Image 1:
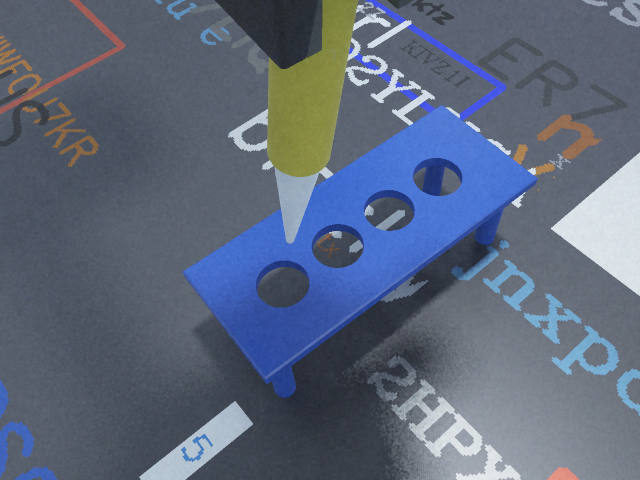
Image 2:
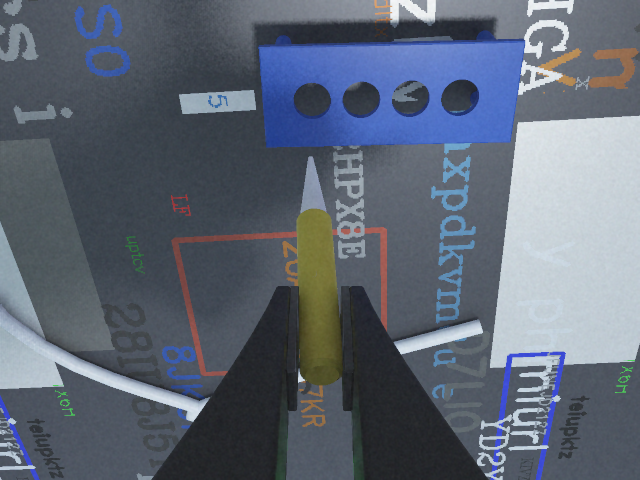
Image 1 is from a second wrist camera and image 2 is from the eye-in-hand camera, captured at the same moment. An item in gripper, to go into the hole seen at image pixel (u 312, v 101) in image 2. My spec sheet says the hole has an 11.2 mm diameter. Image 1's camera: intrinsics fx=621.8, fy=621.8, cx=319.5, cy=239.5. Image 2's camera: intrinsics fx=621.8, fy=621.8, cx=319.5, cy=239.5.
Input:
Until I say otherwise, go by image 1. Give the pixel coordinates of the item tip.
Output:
(290, 239)
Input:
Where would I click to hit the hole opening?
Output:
(282, 283)
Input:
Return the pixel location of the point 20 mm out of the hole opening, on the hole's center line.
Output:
(270, 228)
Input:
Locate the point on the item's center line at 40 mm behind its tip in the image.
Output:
(306, 77)
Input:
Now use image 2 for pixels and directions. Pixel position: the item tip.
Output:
(310, 158)
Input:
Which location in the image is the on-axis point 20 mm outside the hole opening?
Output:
(311, 126)
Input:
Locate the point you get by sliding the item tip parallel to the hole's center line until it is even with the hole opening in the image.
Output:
(311, 123)
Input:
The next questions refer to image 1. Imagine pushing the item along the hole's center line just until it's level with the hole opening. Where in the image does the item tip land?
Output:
(301, 307)
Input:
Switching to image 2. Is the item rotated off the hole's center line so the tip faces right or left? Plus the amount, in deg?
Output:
left, 3°
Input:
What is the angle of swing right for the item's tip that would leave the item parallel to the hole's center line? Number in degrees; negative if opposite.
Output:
3
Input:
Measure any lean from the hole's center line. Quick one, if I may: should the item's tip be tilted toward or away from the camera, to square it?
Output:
Away
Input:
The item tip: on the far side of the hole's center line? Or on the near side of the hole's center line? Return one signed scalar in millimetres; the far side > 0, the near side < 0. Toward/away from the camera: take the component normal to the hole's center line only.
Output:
7
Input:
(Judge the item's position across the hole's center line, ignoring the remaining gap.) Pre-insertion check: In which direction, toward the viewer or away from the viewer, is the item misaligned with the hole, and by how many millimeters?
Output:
Away from the viewer, 7 mm
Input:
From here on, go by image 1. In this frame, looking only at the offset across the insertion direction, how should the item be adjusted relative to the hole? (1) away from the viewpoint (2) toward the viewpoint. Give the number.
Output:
1
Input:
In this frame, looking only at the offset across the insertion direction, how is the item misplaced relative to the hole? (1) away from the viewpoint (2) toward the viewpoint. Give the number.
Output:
2
